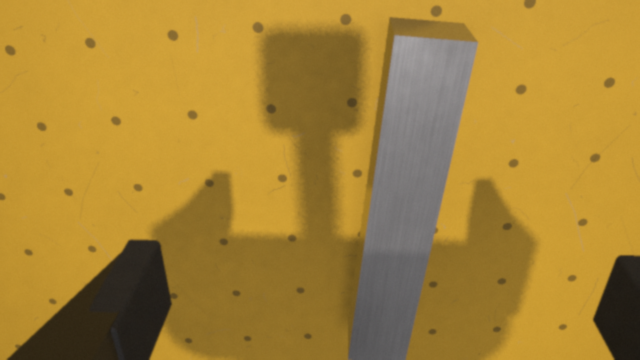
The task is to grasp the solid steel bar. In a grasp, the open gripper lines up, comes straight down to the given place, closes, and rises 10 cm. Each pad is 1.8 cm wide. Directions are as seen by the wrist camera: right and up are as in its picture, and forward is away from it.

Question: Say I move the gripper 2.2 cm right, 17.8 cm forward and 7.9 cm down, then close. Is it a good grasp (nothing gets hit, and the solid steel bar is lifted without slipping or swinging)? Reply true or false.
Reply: false
